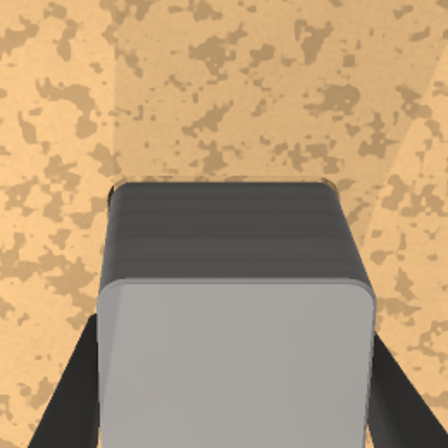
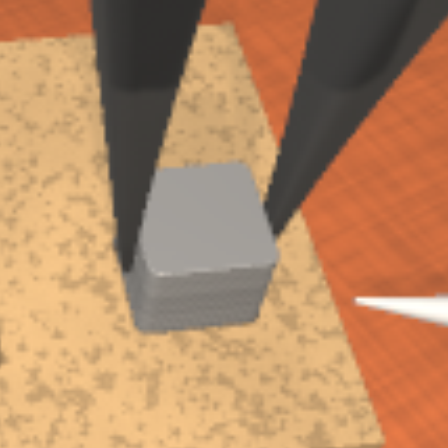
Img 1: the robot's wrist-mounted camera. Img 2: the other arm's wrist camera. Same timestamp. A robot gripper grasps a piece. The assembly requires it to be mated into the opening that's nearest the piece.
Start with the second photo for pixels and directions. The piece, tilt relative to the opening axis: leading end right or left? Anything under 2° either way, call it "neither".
neither

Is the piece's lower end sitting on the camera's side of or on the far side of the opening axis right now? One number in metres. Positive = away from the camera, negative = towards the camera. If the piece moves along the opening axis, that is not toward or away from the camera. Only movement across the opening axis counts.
-0.0001

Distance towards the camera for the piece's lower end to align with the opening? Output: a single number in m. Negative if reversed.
-0.0001

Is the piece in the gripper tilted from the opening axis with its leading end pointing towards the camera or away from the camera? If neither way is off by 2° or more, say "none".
none
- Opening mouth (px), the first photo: (222, 278)
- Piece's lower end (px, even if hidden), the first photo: (222, 280)
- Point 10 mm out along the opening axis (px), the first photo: (226, 319)
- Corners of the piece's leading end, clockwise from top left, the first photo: (113, 183), (335, 183), (323, 370), (117, 370)
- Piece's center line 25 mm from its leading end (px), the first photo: (234, 395)
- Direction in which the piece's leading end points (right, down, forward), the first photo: [0.00, -0.31, 0.95]
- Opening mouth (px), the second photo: (184, 277)
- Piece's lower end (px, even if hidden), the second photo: (184, 277)
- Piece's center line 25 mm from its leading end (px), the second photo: (200, 217)
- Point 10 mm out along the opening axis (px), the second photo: (190, 254)
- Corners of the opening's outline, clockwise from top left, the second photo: (109, 233), (229, 221), (262, 323), (135, 337)
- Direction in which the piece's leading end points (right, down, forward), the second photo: [-0.04, 0.56, 0.83]
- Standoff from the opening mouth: 0.0002 m
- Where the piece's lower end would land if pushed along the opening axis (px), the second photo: (184, 278)
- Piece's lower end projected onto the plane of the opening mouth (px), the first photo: (222, 279)
